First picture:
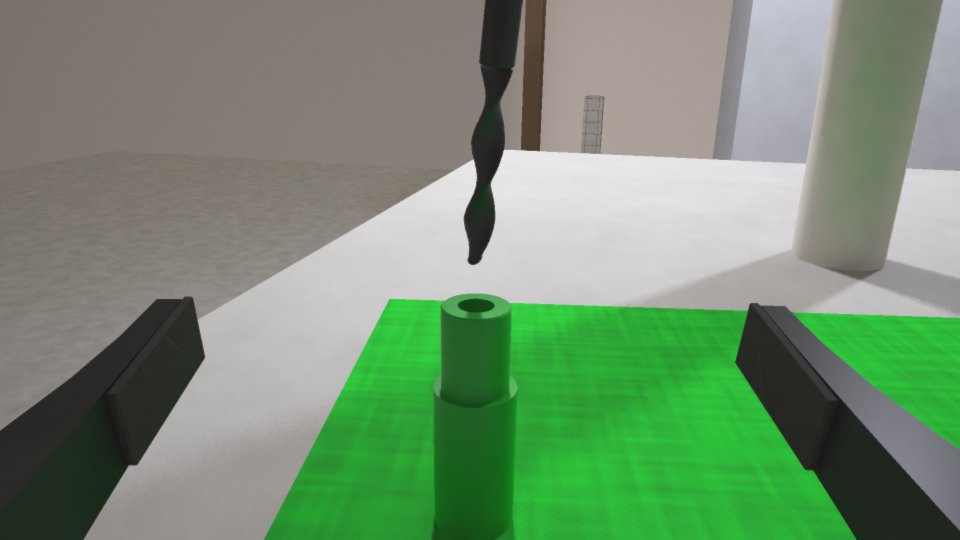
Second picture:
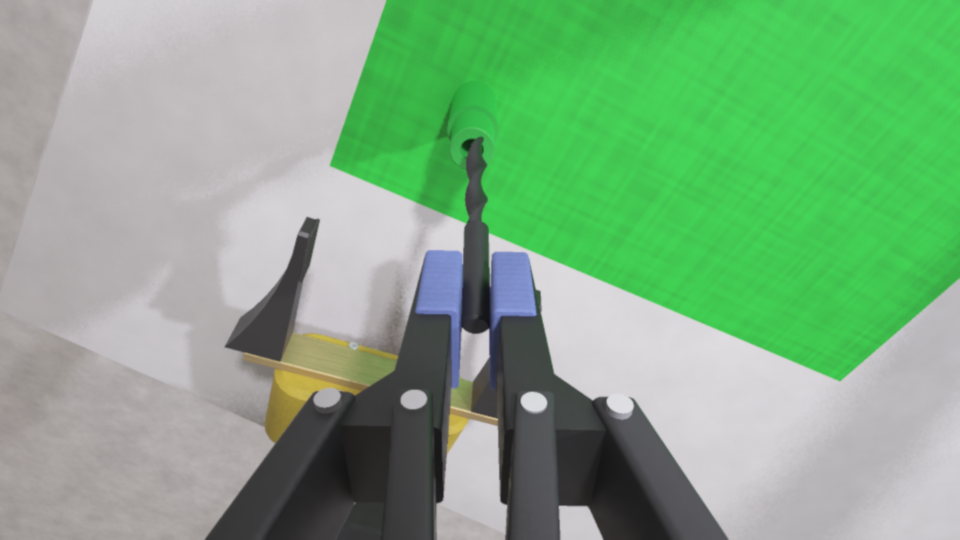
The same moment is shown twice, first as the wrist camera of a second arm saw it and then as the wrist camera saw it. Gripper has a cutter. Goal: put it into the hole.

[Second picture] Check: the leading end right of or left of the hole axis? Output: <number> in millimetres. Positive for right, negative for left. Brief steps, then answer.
Leading end at (476, 144), hole at (472, 149)
Gap along the axis ≈ 10.1 mm
Pushed straight in, it lands at (477, 134)
Its miss has a component of 4.4 px right
Scale that way ≈ 2.64 px/mm
Offset = 4.4 / 2.64 = 1.7 mm
So: 1.7

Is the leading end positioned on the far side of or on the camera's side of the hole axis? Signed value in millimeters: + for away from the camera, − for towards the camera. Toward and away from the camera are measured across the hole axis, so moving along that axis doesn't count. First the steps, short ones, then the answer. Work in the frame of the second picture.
The second picture: leading end at (476, 144), hole at (472, 149)
The first picture: leading end at (475, 257), hole at (476, 305)
Let g be the gap along the axis, d the offset away from the second picture's camera, and s the offset to the right in the second picture
s ≈ 1.7 mm
In the second picture it looks -2.1 mm out along the axis: 0.35 g + 0.94 d - 0.01 s = -2.1
In the first picture it looks 11.7 mm out along the axis: 0.93 g - 0.35 d + 0.13 s = 11.7
Solving: g = 10.1 mm, d = -6.0 mm
So: -6.0

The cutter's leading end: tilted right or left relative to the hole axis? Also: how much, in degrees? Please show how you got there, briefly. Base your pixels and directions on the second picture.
Leading end at (476, 144)
50 mm back along its center line: (476, 237)
If it were straight, that would be at (474, 205)
The difference has a component of 3.1 px right
At about 3.46 px/mm, that's 3.1 / 3.46 = 0.9 mm
Its rear end leans asin(0.9 / 50) = 1° that way, so its leading end points left
So: 1° left

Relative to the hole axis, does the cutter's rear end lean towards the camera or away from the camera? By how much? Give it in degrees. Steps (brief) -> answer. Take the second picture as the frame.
Leading end at (476, 144)
50 mm back along its center line: (476, 237)
If it were straight, that would be at (474, 205)
The difference has a component of 33.1 px away from the camera
At about 3.07 px/mm, that's 33.1 / 3.07 = 10.8 mm
Its rear end leans asin(10.8 / 50) = 12° that way, so its leading end points towards the camera
So: 12° away
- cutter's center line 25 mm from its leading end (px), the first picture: (485, 162)
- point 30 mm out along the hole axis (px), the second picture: (470, 181)
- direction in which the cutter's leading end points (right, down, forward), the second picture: [0.00, -0.71, 0.70]
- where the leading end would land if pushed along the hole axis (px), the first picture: (474, 296)

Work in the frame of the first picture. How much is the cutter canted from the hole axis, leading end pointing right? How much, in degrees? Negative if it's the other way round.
-5
